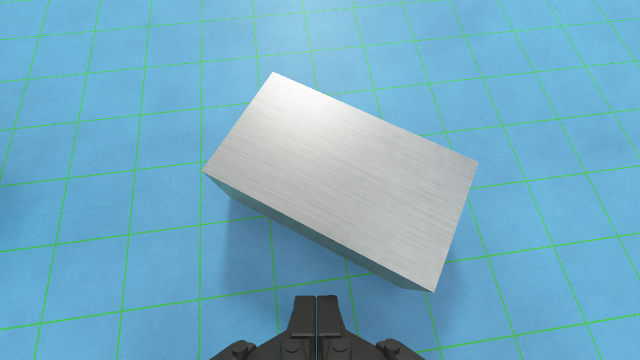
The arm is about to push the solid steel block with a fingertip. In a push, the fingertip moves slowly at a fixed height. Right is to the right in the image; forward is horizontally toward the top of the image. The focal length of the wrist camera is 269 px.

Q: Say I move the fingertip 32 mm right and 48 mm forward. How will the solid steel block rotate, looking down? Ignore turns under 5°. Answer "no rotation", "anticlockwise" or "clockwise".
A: anticlockwise

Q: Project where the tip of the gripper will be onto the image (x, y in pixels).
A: (386, 194)

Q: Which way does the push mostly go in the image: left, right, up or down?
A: up

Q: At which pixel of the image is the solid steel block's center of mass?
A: (338, 182)

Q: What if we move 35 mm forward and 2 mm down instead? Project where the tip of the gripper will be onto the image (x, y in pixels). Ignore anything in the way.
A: (316, 221)
